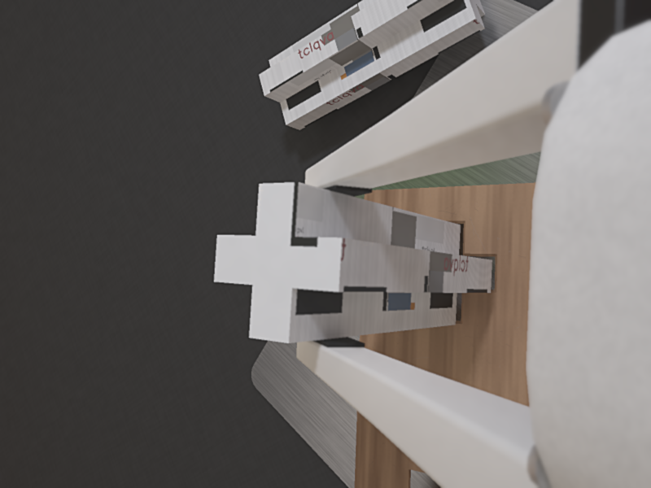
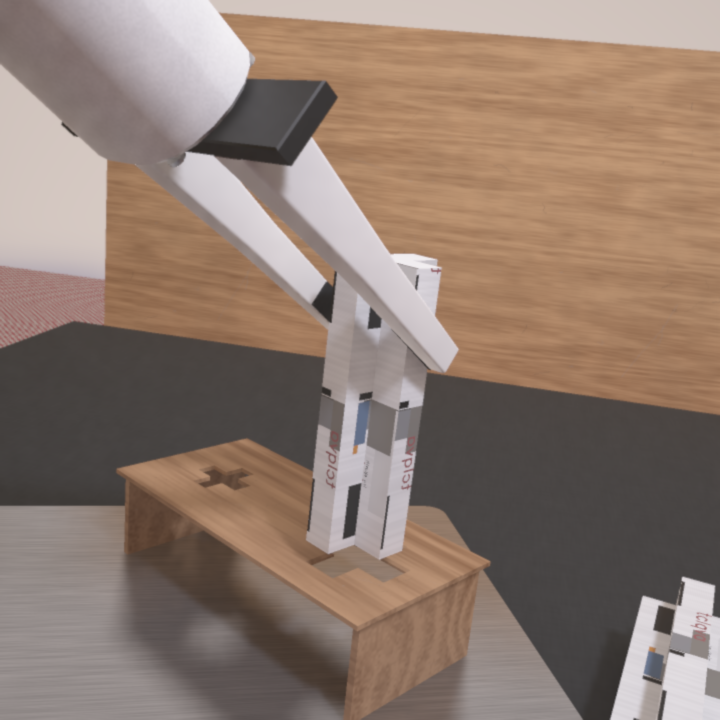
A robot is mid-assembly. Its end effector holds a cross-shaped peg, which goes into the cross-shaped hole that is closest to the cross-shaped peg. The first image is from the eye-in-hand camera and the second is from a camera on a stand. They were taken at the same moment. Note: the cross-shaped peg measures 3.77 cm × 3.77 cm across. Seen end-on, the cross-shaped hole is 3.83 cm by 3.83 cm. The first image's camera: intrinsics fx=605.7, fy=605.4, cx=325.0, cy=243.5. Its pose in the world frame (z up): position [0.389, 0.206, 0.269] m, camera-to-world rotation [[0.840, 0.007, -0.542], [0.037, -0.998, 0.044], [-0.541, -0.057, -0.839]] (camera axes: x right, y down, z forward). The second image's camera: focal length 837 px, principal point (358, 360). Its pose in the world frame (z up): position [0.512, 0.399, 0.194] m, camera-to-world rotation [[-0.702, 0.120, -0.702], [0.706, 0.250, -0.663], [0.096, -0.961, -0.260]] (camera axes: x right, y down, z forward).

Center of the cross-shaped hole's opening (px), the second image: (358, 554)
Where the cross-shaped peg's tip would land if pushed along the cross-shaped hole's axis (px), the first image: (451, 274)

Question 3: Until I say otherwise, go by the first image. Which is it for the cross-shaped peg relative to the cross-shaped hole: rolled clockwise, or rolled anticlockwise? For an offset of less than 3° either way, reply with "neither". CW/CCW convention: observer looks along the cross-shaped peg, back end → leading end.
neither

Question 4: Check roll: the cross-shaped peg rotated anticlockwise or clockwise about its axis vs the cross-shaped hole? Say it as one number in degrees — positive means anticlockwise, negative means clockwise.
-1

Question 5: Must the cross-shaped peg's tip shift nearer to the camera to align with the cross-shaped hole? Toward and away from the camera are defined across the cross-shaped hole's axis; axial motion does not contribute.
No
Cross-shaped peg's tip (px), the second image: (354, 533)
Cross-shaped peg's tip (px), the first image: (442, 273)
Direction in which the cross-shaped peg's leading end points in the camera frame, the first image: [0.55, 0.07, 0.83]
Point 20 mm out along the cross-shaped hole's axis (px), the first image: (425, 270)
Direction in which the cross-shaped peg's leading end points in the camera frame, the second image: [-0.11, 0.96, 0.26]
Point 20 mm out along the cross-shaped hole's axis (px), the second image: (363, 505)
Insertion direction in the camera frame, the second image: [-0.10, 0.96, 0.26]
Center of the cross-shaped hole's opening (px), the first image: (446, 271)
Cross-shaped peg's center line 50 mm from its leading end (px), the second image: (370, 407)

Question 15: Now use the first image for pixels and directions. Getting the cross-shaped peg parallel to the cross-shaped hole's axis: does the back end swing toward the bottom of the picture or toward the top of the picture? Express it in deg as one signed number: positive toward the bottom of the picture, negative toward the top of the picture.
1

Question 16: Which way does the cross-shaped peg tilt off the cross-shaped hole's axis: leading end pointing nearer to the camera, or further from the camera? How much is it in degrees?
Nearer, 1°

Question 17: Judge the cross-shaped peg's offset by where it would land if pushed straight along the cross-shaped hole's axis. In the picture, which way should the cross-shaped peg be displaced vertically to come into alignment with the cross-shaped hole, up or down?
Up

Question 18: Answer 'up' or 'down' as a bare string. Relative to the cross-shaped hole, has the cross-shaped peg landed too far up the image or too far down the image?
down
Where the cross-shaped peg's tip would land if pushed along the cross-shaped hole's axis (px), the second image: (352, 554)
